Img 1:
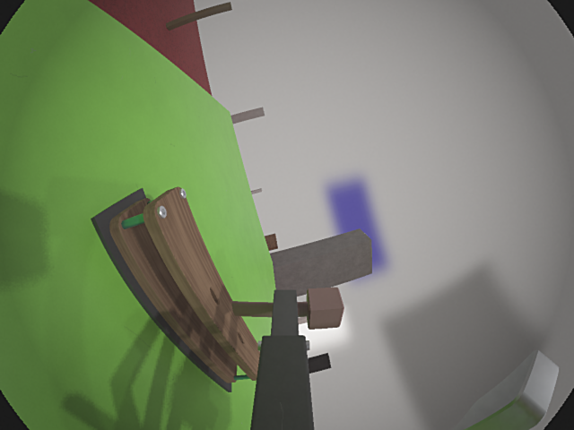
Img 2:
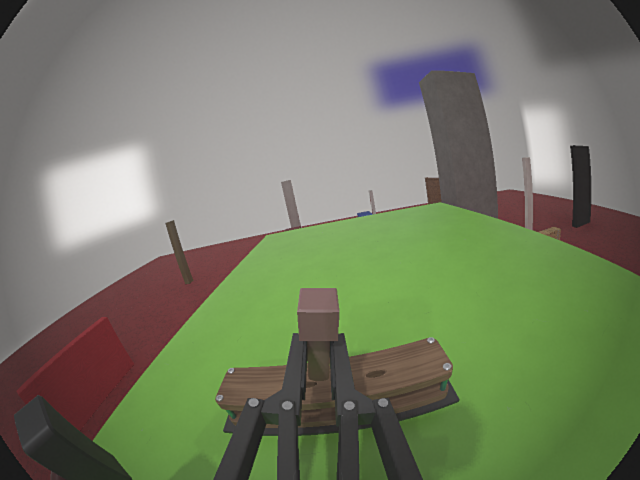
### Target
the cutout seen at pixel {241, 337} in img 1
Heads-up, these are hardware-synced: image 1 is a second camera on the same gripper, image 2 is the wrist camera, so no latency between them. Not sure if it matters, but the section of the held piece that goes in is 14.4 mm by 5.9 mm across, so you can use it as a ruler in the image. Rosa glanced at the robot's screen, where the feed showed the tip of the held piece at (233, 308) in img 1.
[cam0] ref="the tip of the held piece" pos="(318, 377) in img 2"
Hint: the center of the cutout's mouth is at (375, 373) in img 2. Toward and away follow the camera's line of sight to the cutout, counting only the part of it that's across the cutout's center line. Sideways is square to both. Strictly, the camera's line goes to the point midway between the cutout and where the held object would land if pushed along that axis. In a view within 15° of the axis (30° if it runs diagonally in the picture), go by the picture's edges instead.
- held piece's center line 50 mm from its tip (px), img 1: (307, 309)
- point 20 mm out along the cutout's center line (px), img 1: (264, 333)
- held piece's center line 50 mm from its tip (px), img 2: (318, 328)
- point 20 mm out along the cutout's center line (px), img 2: (373, 354)
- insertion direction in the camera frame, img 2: [0.20, 0.95, 0.24]
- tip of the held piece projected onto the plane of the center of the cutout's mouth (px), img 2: (321, 386)
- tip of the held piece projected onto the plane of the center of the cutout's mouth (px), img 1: (220, 310)
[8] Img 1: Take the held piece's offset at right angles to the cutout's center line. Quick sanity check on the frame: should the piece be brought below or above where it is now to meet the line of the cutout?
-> Below
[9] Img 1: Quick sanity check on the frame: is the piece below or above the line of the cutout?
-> Above
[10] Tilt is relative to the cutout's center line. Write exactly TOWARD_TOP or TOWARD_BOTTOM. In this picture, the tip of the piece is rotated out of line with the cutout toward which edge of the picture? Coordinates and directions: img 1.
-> TOWARD_TOP
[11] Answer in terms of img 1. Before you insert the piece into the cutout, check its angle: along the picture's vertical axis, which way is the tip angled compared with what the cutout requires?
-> Up
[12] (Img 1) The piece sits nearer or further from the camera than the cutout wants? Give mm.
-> Nearer, 33.0 mm.
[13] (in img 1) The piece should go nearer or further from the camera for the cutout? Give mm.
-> Further, 33.0 mm.
